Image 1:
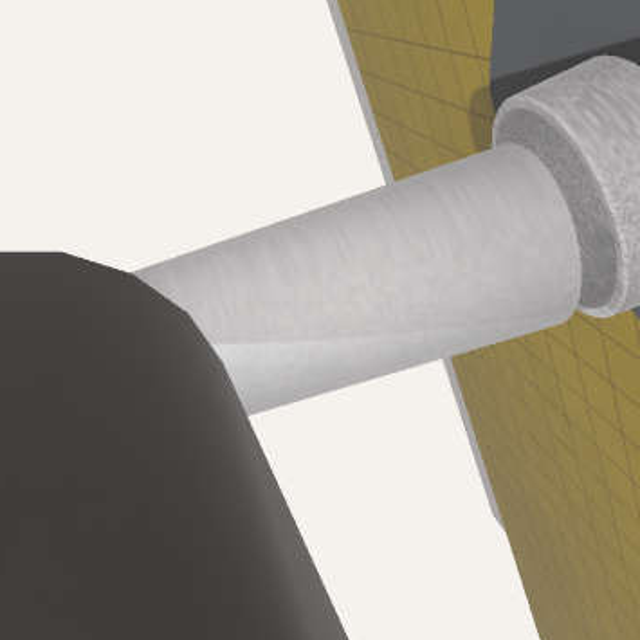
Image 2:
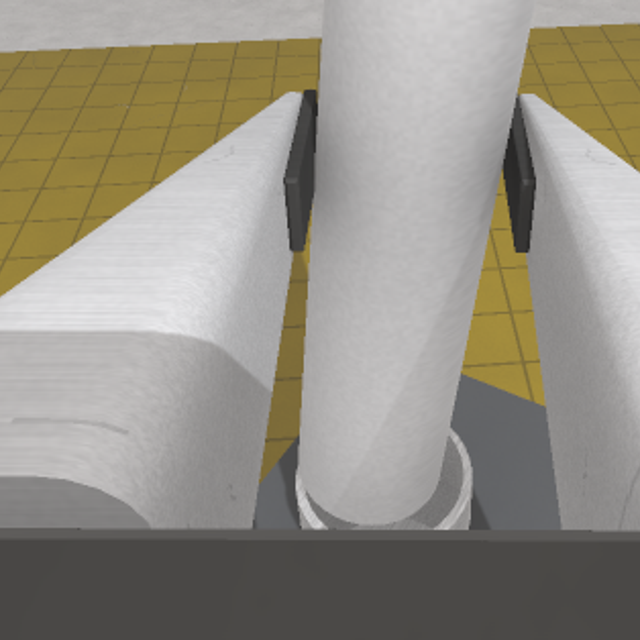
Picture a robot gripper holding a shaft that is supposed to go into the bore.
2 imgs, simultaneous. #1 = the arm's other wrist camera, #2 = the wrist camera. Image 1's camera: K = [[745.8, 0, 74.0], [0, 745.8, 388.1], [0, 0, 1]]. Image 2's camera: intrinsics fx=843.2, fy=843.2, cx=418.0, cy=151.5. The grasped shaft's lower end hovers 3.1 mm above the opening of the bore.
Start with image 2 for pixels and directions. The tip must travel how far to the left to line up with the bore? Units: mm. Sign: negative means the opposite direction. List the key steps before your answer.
Tip at (370, 459), bore at (384, 471)
Gap along the axis ≈ 3.1 mm
Pushed straight in, it lands at (370, 471)
Its miss has a component of 13.0 px to the left
Scale that way ≈ 5.85 px/mm
Offset = 13.0 / 5.85 = 2.2 mm
Final answer: -2.2
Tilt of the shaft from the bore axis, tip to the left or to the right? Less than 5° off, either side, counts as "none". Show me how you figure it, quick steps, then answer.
Tip at (370, 459)
50 mm back along its center line: (399, 228)
If it were straight, that would be at (354, 226)
The difference has a component of 44.7 px to the right
At about 7.28 px/mm, that's 44.7 / 7.28 = 6.1 mm
Its rear end leans asin(6.1 / 50) = 7° that way, so its tip points to the left
Final answer: left
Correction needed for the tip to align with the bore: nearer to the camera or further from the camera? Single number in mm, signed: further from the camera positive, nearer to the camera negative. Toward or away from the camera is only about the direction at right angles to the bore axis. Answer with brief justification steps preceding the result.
Image 2: tip at (370, 459), bore at (384, 471)
Image 1: tip at (528, 235), bore at (550, 210)
Let g be the gap along the axis, d the offset away from image 2's camera, and s the offset to the right in image 2
s ≈ -2.2 mm
In image 2 it looks 2.0 mm out along the axis: 0.59 g + 0.8 d + 0.01 s = 2.0
In image 1 it looks 3.3 mm out along the axis: 0.94 g + 0.3 d - 0.15 s = 3.3
Solving: g = 3.1 mm, d = 0.3 mm
Final answer: -0.3
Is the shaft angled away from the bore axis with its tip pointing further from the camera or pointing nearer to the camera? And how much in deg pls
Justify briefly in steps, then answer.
If it were straight, the shaft would be seen about 37° from end-on
It's seen about 37° from end-on
Its rear end leans 37 - 37 = 0°
Final answer: 0°
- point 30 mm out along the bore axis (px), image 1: (321, 308)
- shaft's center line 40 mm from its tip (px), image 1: (226, 331)
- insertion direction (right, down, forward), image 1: [0.89, -0.39, -0.25]
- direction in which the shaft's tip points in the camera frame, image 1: [0.94, -0.30, -0.19]
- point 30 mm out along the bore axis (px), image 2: (377, 346)
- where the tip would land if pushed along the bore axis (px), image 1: (553, 225)
